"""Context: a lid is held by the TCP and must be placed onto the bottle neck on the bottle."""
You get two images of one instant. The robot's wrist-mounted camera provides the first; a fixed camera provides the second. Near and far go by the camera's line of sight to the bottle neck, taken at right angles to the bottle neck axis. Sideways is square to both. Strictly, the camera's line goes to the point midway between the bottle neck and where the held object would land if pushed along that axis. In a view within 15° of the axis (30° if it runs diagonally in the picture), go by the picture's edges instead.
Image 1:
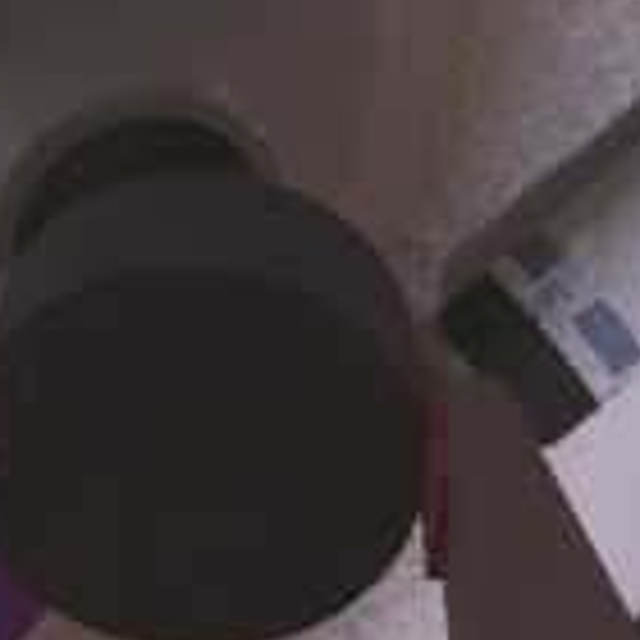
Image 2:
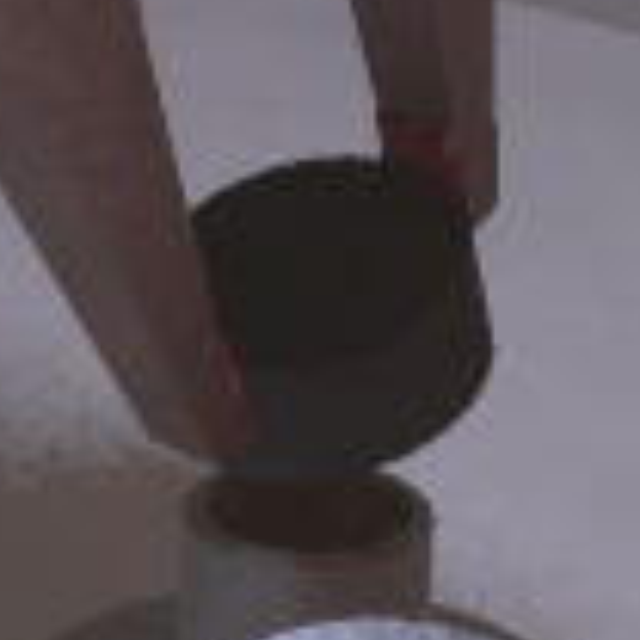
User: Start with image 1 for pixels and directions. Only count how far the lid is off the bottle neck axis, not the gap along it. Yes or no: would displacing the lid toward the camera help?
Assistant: Yes

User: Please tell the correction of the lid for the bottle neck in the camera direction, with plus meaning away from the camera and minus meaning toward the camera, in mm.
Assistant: -2.7 mm

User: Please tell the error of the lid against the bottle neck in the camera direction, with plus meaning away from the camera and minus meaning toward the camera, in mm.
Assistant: +2.7 mm

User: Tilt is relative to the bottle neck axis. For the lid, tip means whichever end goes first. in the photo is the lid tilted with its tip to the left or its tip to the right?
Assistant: right

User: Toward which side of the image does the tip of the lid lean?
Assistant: Right

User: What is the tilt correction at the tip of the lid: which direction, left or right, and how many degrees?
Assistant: Left, 19°
